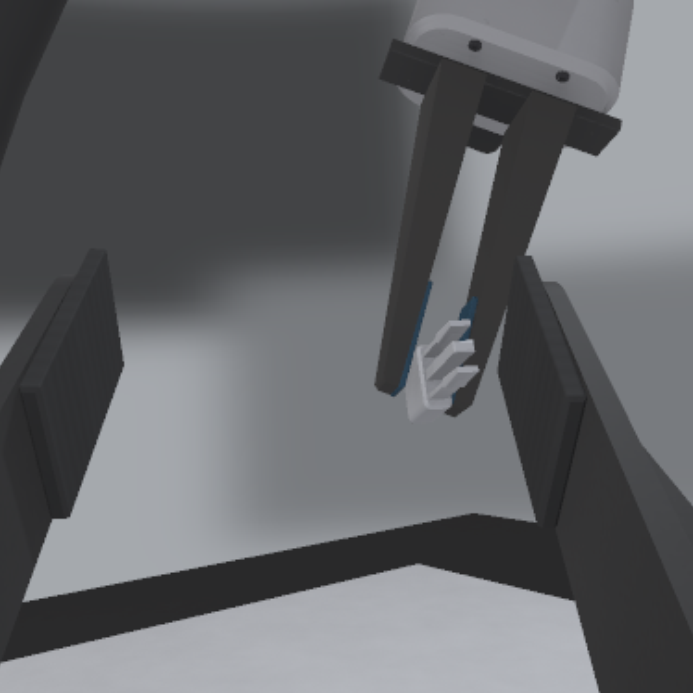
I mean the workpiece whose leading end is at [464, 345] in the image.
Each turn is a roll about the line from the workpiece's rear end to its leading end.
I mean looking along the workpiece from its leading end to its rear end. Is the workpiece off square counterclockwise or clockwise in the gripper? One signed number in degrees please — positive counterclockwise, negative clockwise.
+22
